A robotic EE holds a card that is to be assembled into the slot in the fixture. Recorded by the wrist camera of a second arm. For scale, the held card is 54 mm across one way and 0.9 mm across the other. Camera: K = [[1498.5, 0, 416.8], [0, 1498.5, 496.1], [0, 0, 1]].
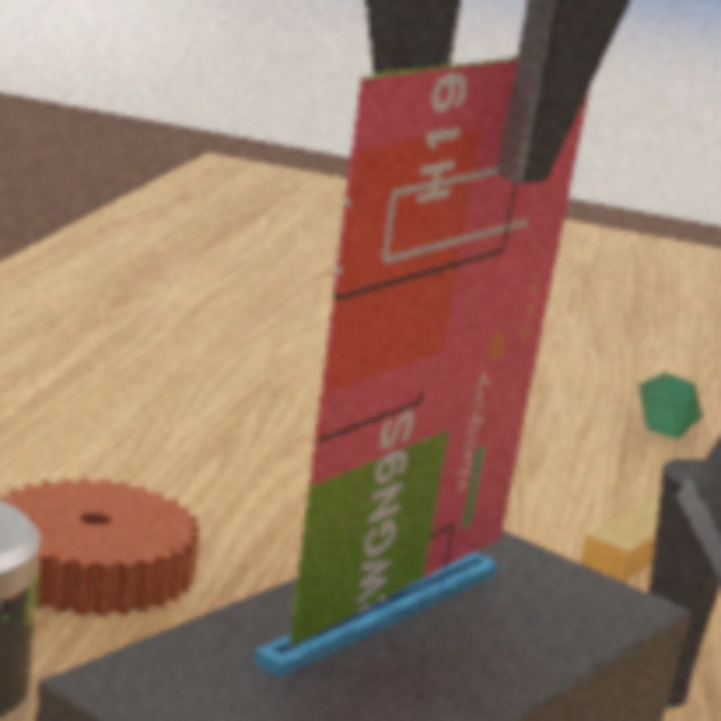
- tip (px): x=402, y=588
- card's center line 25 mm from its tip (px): x=425, y=453
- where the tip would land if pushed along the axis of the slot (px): x=399, y=607
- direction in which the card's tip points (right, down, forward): [-0.15, 0.87, 0.47]
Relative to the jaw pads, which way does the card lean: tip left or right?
right
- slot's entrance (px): x=387, y=601
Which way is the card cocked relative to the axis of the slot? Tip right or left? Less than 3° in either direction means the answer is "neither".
neither
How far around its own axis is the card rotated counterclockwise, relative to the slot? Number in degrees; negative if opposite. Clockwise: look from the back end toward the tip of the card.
-1
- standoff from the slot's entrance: 4 mm
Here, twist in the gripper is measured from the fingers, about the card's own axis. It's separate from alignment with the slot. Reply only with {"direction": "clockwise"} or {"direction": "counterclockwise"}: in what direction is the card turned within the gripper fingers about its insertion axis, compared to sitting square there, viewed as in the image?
{"direction": "counterclockwise"}
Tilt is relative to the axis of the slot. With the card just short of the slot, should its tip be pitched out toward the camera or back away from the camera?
Out toward the camera
